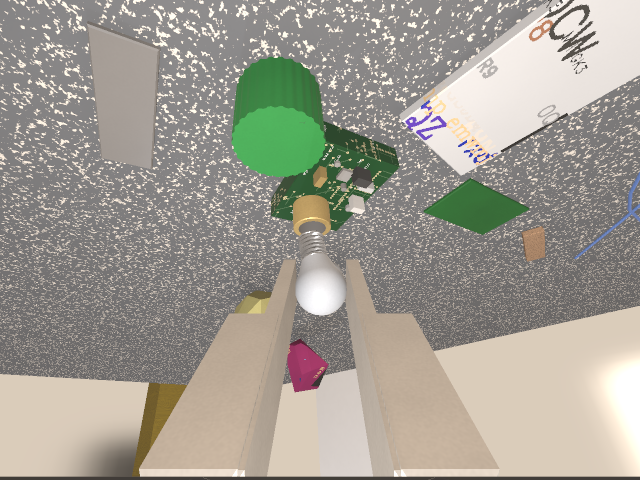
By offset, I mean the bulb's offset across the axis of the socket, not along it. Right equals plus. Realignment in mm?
1.4 mm
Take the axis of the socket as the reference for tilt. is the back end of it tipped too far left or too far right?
right
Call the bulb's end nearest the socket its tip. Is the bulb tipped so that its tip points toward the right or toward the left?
Its tip points toward the left.
